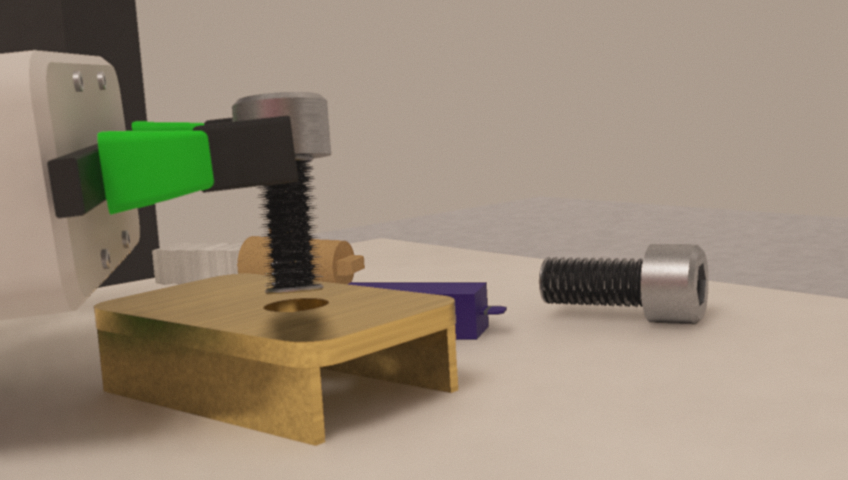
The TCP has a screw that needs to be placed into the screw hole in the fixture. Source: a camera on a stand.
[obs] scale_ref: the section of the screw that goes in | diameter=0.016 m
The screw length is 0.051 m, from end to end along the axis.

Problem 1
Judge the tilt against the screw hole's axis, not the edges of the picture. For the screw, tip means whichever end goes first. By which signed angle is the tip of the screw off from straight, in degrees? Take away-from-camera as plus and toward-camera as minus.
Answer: -9°

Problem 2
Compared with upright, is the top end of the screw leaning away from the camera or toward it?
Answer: away

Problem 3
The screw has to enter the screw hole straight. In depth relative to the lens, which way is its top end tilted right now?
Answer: Away from the lens
